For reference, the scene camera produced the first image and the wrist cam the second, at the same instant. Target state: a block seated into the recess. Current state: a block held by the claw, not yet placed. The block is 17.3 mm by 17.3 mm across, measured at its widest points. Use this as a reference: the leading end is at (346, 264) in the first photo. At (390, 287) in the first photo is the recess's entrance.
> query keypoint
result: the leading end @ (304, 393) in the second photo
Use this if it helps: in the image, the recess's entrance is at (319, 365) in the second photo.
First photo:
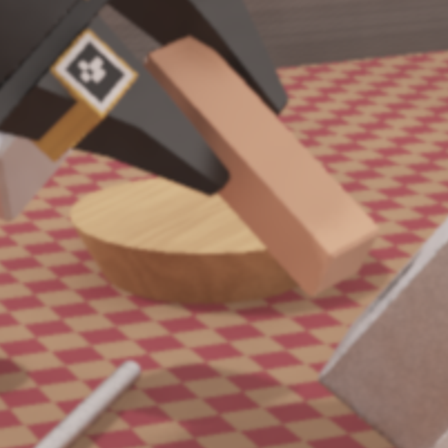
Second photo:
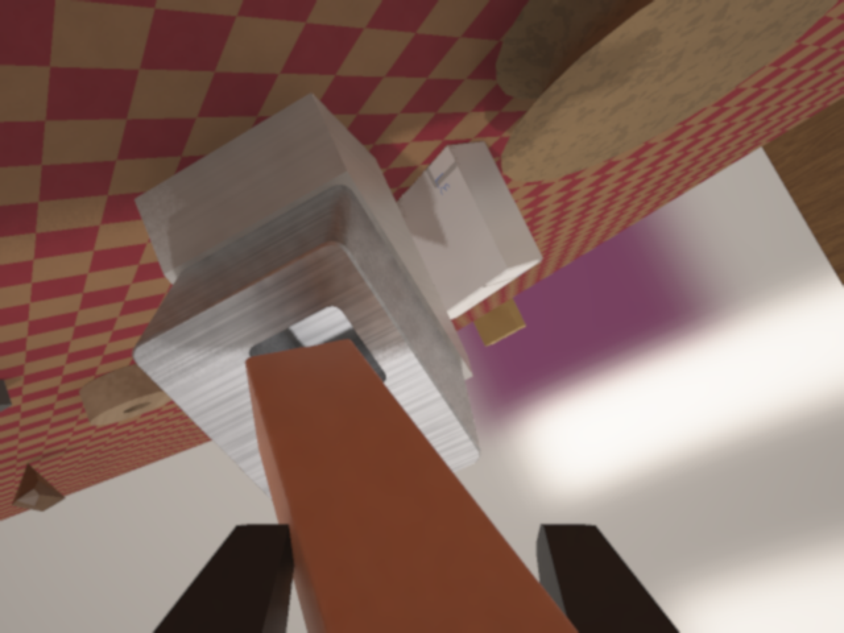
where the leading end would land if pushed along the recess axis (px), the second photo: (310, 353)
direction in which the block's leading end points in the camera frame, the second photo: [-0.37, -0.32, 0.87]
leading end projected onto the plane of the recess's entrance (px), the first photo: (383, 295)
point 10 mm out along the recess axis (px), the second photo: (314, 399)
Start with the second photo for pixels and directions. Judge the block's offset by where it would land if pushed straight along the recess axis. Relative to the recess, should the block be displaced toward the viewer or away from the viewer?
Away from the viewer
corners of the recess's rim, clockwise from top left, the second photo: (244, 350), (335, 303), (390, 380), (304, 421)
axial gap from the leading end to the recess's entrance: 11.6 mm
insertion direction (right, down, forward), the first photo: [0.76, 0.65, -0.08]
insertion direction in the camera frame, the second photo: [-0.06, -0.51, 0.86]
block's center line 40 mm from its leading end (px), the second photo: (380, 553)
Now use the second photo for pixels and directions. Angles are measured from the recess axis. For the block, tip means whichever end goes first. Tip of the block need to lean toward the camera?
Yes
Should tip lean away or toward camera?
toward
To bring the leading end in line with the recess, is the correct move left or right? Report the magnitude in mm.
right, 1.9 mm
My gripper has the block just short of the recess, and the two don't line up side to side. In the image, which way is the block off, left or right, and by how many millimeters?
Left, 1.9 mm
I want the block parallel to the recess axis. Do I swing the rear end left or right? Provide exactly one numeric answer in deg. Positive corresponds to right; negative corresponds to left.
-15
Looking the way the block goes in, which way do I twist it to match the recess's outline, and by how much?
Counterclockwise, 28°
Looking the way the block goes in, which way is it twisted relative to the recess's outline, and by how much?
Clockwise, 28°
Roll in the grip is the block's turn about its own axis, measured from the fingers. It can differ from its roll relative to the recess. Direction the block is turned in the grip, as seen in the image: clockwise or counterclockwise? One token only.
counterclockwise
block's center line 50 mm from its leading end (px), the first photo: (218, 124)
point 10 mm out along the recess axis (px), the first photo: (359, 260)
